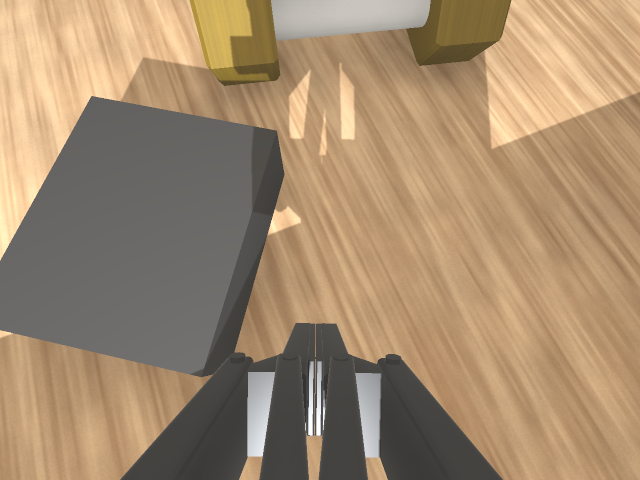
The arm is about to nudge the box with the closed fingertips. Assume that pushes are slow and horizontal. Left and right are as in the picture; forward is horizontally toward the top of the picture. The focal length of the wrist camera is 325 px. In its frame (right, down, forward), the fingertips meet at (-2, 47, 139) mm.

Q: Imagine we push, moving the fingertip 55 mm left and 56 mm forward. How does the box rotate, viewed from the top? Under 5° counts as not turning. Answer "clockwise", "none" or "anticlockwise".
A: anticlockwise
